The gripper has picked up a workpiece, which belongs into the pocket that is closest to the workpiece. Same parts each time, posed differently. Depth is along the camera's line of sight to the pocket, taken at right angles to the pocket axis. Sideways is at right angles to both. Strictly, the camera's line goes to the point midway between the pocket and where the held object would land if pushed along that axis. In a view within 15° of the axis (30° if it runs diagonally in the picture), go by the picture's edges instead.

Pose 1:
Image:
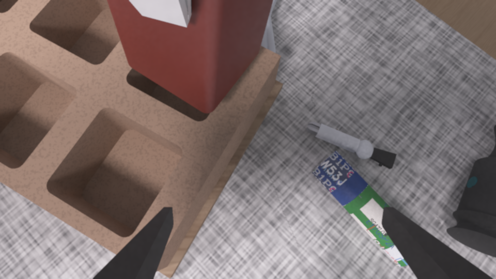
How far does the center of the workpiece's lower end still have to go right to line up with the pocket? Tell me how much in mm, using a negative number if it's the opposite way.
-5.3

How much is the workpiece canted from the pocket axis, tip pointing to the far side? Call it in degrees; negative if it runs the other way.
-4.2
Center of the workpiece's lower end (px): [196, 55]
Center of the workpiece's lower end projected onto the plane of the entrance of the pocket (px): [200, 70]

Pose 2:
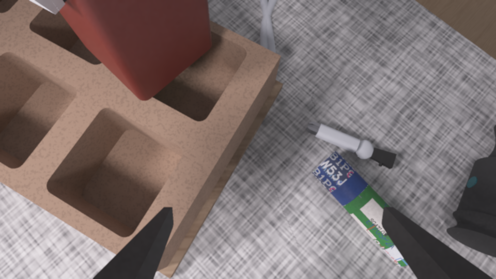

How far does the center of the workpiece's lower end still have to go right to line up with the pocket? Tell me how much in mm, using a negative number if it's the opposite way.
13.1

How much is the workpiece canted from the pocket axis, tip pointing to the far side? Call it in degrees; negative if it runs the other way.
-0.1
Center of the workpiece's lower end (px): [149, 43]
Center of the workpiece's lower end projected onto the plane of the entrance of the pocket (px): [153, 53]

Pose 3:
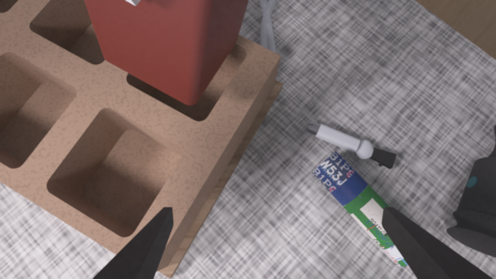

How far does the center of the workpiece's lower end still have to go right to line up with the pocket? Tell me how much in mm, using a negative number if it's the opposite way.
3.0
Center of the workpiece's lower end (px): [174, 46]
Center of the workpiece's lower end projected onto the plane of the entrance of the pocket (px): [181, 65]

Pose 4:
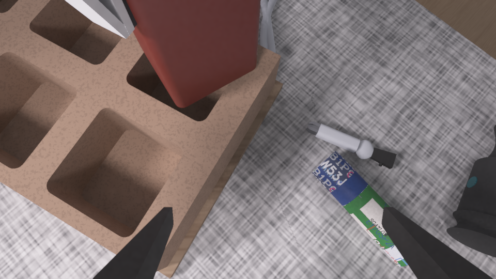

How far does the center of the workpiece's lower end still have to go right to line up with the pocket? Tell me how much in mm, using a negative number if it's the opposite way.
-6.4

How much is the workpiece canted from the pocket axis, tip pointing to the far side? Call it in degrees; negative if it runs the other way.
-2.2
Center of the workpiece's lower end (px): [197, 54]
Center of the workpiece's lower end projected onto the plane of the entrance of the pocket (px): [198, 56]
